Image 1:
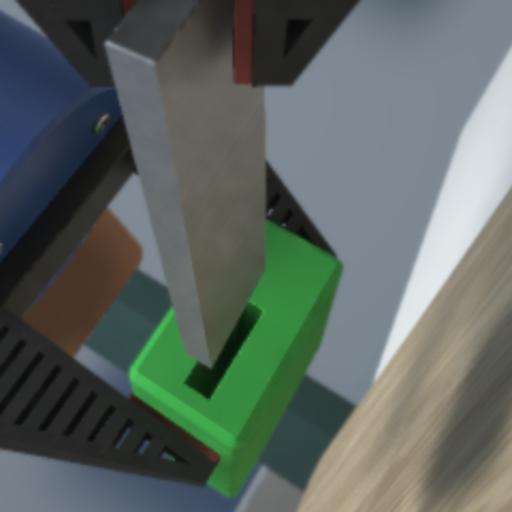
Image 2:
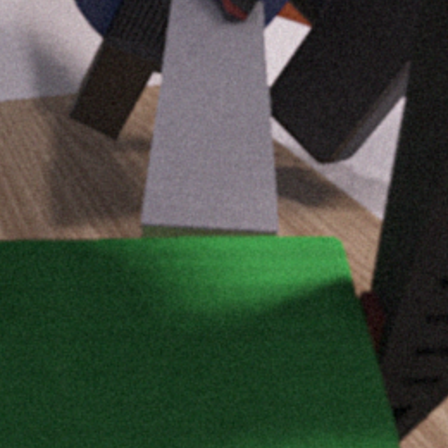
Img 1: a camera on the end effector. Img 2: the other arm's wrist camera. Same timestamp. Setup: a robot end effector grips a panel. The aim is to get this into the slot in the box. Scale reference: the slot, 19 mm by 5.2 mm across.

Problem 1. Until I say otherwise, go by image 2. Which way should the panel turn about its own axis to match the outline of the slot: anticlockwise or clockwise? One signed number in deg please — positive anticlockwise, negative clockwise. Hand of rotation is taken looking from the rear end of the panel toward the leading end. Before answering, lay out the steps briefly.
Across its leading end, its midline runs from x=140, y=239 to x=276, y=247
Matched to the slot, that would run from x=140, y=241 to x=276, y=244
So it's rolled about 2° anticlockwise
Final answer: -2
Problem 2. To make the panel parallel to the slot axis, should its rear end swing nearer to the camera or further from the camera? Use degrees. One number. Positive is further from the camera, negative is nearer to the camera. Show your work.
Leading end at x=208, y=243
50 mm back along its center line: x=214, y=79
If it were straight, that would be at x=198, y=88
The difference has a component of 7.2 px nearer to the camera
At about 5.77 px/mm, that's 7.2 / 5.77 = 1.2 mm
Its rear end leans asin(1.2 / 50) = 1° that way, so its leading end points further from the camera
Final answer: +1
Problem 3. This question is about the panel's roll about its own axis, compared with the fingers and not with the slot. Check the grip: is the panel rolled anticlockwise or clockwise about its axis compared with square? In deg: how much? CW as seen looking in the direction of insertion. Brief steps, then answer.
Across its leading end, its midline runs from x=140, y=239 to x=276, y=247
Square in the fingers, that would run from x=149, y=209 to x=262, y=274
So it's rolled about 30° clockwise
Final answer: 30° clockwise
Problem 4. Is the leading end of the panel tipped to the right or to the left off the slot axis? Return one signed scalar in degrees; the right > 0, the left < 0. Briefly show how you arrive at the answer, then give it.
Leading end at x=208, y=243
50 mm back along its center line: x=214, y=79
If it were straight, that would be at x=198, y=88
The difference has a component of 15.9 px to the right
At about 5.49 px/mm, that's 15.9 / 5.49 = 2.9 mm
Its rear end leans asin(2.9 / 50) = 3° that way, so its leading end points to the left
Final answer: -3
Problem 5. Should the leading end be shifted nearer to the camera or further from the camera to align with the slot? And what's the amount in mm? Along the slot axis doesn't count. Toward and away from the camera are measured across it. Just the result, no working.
0.1 mm further
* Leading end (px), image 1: x=226, y=310
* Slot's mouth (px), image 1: x=225, y=345
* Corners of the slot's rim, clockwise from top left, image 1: x=239, y=295, x=264, y=310, x=209, y=399, x=184, y=383
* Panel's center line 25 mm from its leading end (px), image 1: x=219, y=248
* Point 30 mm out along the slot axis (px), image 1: x=228, y=276
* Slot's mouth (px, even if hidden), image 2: x=212, y=320
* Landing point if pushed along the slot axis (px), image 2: x=213, y=320
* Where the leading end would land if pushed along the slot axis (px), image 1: x=225, y=345
